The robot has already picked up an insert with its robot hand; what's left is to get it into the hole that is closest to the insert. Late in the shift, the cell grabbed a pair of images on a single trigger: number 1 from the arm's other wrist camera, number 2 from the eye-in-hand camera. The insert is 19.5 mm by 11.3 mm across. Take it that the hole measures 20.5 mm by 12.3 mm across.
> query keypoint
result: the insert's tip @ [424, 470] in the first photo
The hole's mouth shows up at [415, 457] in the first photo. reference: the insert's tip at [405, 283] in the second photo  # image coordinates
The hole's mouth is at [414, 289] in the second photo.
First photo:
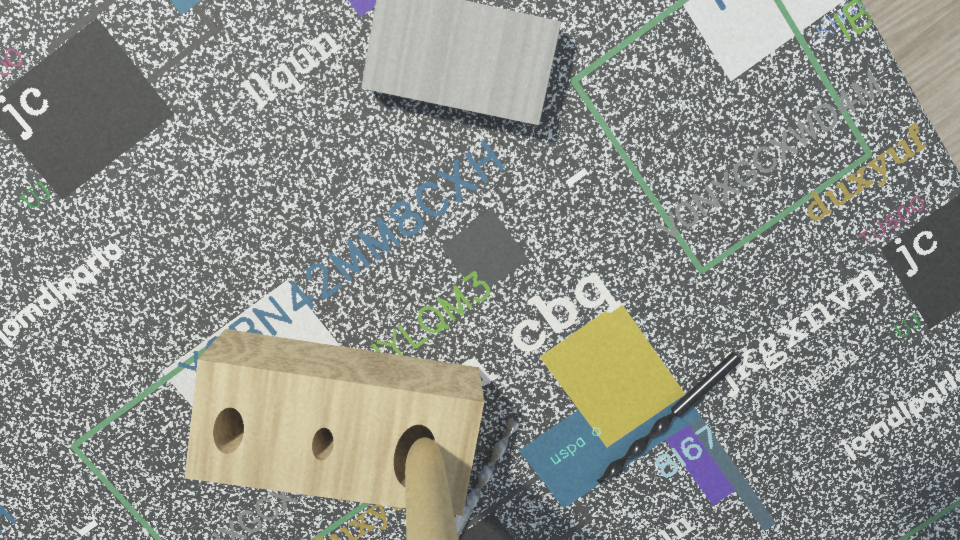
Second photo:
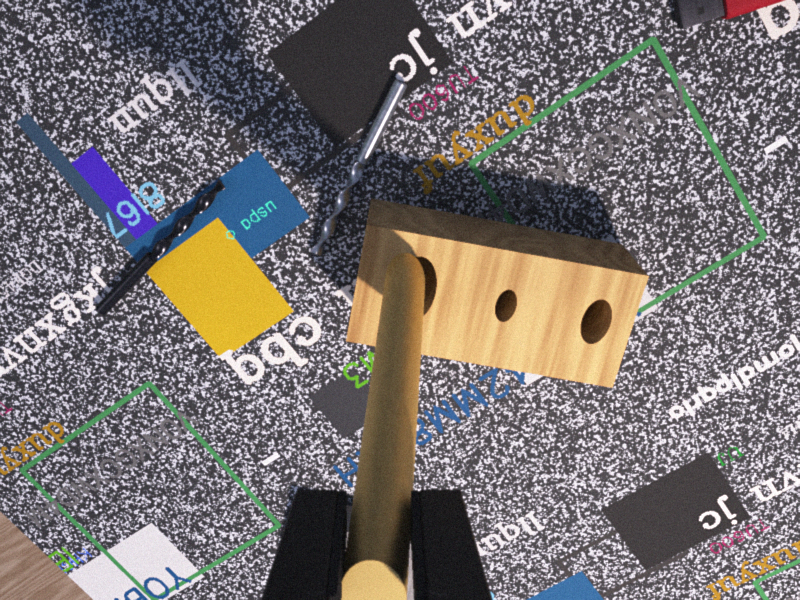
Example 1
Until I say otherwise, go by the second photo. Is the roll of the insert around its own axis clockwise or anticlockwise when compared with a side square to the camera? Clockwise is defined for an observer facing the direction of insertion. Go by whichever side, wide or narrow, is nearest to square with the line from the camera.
anticlockwise
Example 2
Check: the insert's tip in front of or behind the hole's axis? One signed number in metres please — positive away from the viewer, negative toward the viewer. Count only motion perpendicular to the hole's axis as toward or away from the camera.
-0.0031
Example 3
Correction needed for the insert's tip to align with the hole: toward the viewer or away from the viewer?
away
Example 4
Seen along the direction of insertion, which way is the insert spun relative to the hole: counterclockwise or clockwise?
It's spun counterclockwise.
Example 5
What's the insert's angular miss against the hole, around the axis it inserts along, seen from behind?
10 degrees counterclockwise
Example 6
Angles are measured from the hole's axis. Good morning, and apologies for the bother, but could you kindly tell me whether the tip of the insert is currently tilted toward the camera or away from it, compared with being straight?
Toward
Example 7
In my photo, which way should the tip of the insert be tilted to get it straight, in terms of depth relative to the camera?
Away from the camera
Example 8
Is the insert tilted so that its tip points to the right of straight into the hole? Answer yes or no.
yes
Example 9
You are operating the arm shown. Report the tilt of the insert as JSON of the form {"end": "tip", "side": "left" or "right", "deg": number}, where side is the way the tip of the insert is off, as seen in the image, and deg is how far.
{"end": "tip", "side": "right", "deg": 3}
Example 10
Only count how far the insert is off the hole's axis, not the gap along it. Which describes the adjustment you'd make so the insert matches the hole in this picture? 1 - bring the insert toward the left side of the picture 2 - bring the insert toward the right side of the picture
2
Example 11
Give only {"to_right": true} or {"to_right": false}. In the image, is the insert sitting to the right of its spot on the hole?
{"to_right": false}
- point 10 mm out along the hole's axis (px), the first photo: [414, 472]
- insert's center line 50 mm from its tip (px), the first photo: [431, 533]
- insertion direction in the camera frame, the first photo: [-0.05, -0.22, 0.98]
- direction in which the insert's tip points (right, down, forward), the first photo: [-0.10, -0.04, 0.99]
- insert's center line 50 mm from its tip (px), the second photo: [393, 394]
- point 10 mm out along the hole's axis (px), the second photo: [415, 302]
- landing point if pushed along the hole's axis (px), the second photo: [405, 279]
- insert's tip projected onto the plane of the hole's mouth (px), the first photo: [425, 466]
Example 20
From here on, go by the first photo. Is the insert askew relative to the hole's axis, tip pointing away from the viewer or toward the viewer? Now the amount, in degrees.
away, 10°
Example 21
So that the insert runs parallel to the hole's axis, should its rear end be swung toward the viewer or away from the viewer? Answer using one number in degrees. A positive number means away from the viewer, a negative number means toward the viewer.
10
